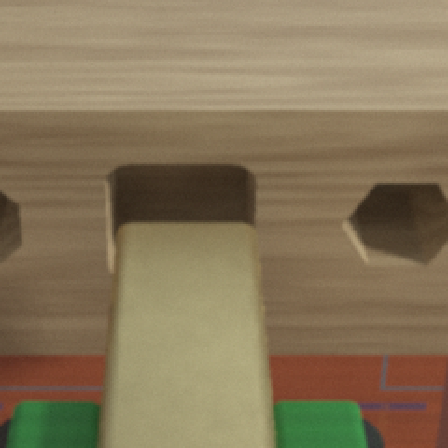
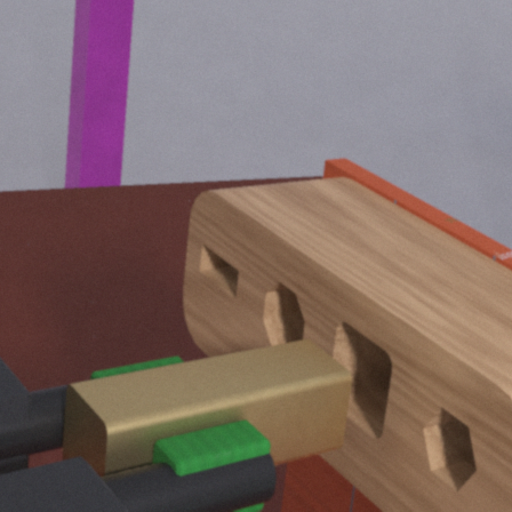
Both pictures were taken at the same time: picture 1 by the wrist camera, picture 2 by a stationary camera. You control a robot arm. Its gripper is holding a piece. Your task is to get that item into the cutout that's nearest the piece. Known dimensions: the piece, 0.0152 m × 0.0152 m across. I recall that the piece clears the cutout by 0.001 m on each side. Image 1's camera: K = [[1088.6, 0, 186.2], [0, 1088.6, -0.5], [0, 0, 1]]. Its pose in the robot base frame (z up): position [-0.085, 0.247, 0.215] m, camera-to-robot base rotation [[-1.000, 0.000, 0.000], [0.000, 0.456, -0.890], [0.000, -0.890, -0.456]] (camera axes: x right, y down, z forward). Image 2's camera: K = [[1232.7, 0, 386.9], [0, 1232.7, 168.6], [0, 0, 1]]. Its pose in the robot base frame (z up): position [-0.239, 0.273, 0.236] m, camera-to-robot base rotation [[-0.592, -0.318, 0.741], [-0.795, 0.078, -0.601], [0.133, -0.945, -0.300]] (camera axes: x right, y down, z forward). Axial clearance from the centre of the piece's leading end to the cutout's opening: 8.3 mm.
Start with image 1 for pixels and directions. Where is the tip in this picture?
[186, 278]
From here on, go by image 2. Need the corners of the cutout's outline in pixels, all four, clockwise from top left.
[338, 316], [394, 357], [381, 444], [327, 400]
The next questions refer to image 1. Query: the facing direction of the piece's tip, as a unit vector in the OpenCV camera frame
[0.00, -0.45, 0.89]
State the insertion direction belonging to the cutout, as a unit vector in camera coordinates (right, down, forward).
[0.00, -0.46, 0.89]
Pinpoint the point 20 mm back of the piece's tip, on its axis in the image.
[186, 424]
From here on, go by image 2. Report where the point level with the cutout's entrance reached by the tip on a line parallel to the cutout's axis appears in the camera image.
[360, 384]
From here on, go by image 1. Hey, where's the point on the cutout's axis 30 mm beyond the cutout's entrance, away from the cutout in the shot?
[179, 434]
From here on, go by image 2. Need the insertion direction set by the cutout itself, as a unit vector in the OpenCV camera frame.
[0.80, -0.08, 0.60]
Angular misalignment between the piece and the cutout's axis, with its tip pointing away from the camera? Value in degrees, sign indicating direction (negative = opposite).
0
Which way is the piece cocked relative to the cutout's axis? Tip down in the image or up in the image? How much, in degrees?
0°
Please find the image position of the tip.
[322, 393]
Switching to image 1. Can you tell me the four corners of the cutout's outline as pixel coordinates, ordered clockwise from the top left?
[104, 164], [257, 164], [252, 282], [109, 282]
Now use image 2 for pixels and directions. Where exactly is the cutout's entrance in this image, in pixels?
[359, 379]
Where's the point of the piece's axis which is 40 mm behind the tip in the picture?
[110, 440]
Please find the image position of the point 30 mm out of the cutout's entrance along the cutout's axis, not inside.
[212, 412]
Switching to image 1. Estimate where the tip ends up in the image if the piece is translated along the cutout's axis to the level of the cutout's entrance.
[186, 230]
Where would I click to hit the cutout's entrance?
[181, 225]
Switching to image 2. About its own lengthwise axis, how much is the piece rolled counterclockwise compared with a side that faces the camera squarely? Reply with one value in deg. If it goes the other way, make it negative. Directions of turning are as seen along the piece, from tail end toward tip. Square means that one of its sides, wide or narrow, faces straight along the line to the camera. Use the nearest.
-34
